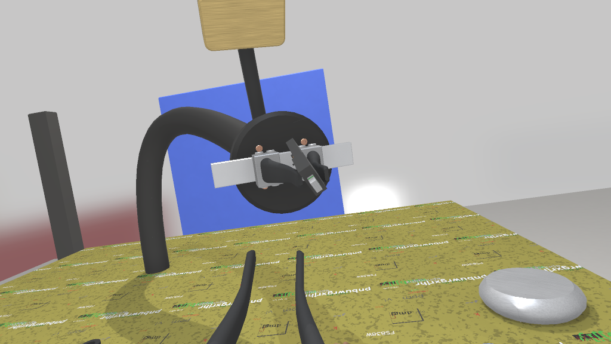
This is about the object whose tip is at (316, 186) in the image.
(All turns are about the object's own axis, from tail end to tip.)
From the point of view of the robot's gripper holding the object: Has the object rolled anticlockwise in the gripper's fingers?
no

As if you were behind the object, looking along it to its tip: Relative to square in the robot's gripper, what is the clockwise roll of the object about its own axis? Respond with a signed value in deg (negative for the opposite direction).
29

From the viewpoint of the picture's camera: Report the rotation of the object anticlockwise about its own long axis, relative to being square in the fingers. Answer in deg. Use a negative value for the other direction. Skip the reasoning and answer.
29

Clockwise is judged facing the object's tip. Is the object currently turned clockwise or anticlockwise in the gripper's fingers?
anticlockwise
